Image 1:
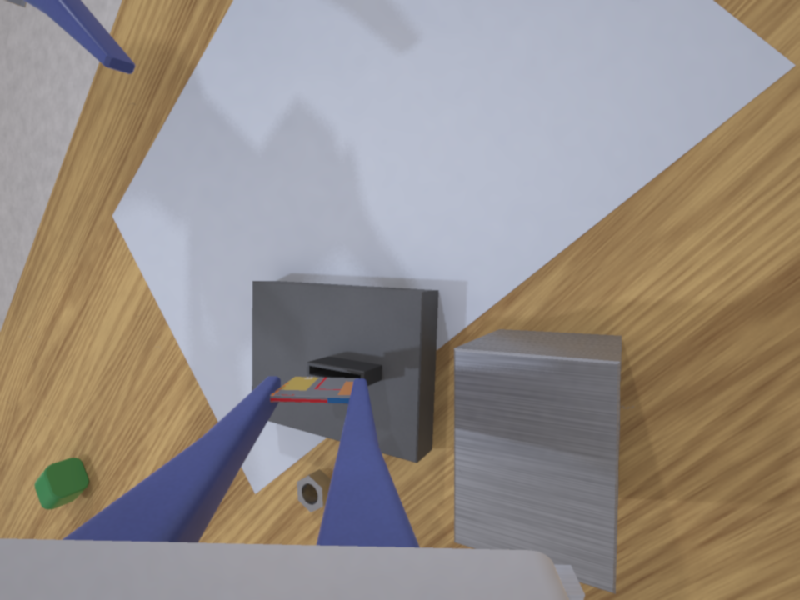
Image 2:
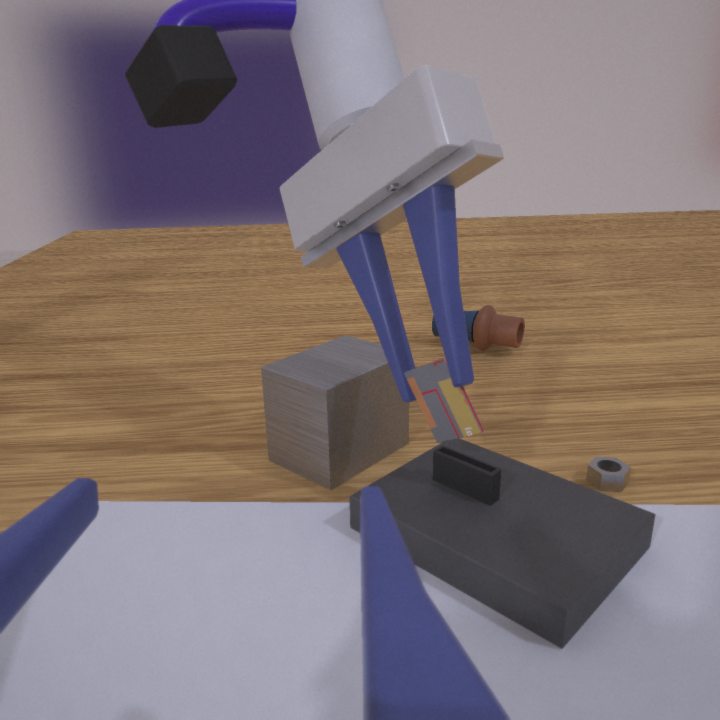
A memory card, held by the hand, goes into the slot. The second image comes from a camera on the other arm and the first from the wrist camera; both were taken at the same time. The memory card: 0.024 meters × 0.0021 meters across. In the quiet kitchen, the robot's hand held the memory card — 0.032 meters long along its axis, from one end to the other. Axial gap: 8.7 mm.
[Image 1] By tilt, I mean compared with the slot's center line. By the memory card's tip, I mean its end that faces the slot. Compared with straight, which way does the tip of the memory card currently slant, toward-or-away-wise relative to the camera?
Away from the camera
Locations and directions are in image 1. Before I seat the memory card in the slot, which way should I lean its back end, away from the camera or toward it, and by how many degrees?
Away from the camera, by 29 degrees.
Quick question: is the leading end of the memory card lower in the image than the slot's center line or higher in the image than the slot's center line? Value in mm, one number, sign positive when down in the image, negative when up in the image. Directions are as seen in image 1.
+1
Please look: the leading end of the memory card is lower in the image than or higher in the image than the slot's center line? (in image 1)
lower
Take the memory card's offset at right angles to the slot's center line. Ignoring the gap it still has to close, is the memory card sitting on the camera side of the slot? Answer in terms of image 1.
Yes
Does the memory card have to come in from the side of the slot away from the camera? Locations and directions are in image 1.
No
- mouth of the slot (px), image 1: (333, 374)
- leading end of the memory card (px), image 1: (326, 380)
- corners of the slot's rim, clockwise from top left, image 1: (309, 365), (360, 374), (360, 384), (309, 374)
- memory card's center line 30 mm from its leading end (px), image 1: (311, 398)
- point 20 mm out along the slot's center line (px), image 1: (299, 386)
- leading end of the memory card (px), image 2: (460, 437)
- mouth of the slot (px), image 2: (466, 459)
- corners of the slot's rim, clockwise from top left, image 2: (437, 450), (443, 447), (496, 468), (491, 472)
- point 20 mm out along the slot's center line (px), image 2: (468, 413)
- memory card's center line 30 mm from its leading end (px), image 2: (427, 369)
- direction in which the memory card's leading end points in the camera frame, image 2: [0.43, 0.90, 0.05]
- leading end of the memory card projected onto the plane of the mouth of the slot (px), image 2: (459, 456)
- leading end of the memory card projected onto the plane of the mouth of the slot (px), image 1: (340, 375)
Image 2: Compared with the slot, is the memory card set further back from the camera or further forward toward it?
Further back
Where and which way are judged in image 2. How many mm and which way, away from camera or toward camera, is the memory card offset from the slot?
2 mm away from the camera.
